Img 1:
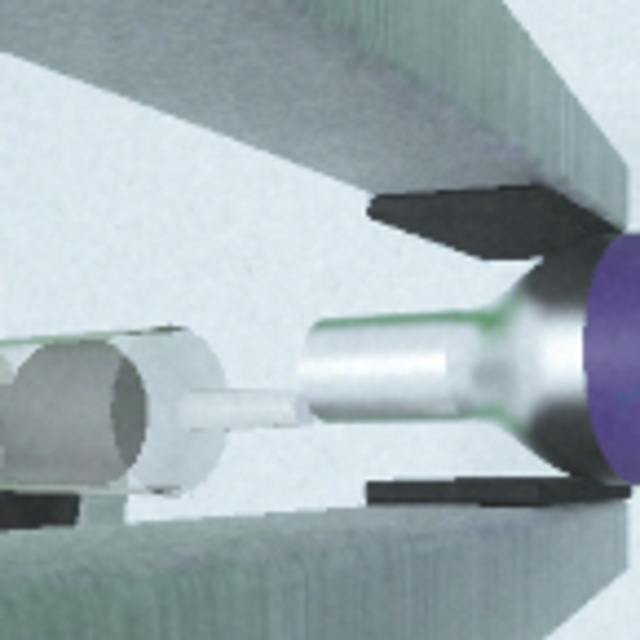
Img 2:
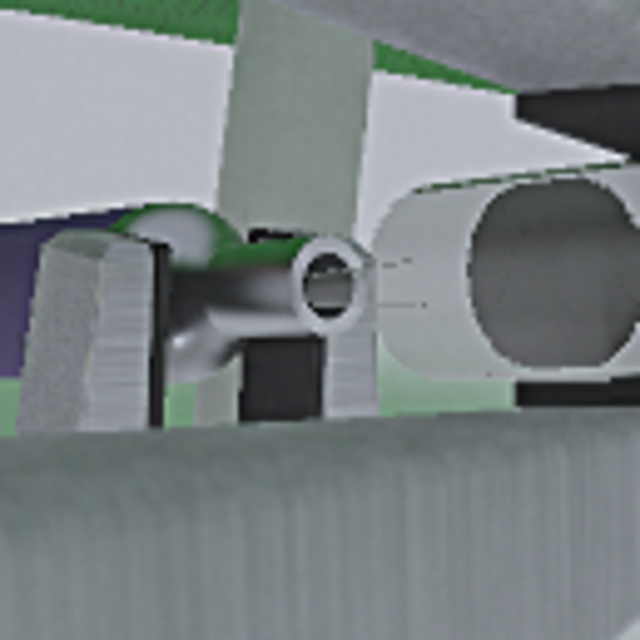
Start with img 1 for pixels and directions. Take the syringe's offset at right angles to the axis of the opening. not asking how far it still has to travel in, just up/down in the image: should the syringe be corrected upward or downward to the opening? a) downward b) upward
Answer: b
